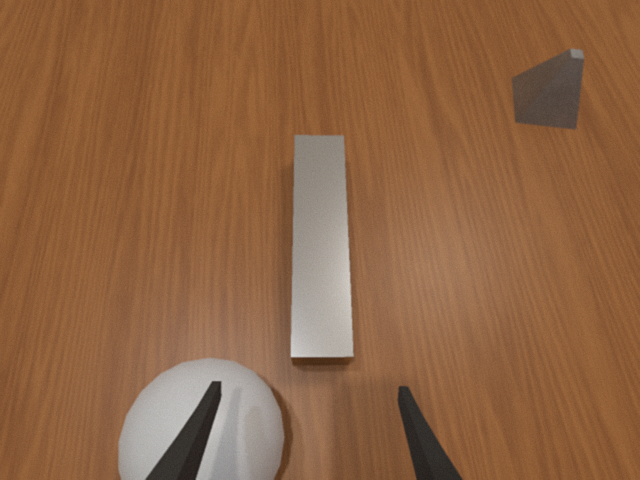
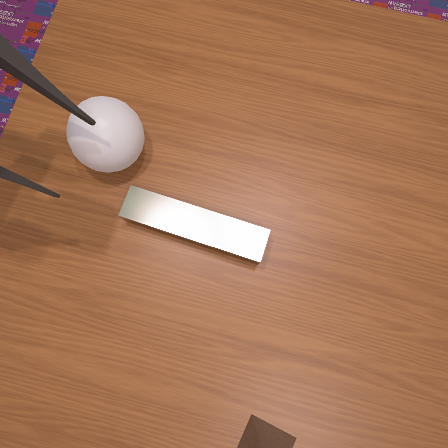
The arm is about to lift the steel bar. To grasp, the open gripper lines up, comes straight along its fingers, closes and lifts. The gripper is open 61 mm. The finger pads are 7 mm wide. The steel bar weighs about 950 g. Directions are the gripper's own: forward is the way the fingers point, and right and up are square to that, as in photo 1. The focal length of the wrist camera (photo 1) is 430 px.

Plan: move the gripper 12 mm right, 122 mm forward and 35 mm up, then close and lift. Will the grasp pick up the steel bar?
Yes

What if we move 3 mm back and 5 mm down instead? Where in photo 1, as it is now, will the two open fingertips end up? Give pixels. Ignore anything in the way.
(220, 406) and (398, 411)

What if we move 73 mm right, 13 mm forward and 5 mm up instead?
(426, 361) and (589, 365)

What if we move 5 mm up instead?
(221, 374) and (399, 379)

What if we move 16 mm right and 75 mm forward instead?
(284, 301) and (403, 305)

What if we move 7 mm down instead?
(222, 405) and (396, 410)

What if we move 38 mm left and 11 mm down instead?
(112, 412) and (287, 417)

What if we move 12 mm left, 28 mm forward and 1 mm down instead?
(207, 349) and (356, 353)
